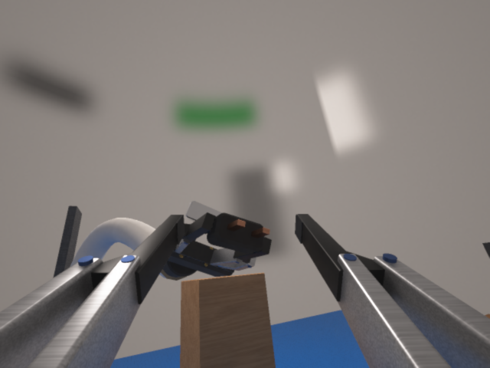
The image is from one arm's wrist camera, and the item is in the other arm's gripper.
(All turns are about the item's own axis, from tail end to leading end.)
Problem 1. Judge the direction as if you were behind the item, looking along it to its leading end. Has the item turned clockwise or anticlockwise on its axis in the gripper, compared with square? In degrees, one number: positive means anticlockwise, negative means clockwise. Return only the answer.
-7
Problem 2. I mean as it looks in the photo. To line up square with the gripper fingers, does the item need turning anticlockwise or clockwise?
clockwise
